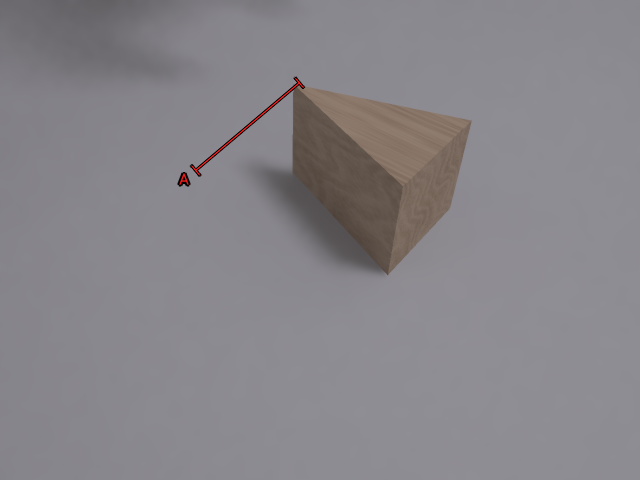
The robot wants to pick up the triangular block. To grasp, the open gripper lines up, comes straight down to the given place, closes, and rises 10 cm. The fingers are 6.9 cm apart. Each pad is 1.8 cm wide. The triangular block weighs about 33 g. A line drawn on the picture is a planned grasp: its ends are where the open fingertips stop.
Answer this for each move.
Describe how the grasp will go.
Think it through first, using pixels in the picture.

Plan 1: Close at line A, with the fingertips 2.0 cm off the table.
Open fingertips: [195, 170] and [299, 82]
Way in: clear.
Between the pads: nothing. They close 0.8 cm to the side of it.
Answer: The fingers miss it, and close on air.
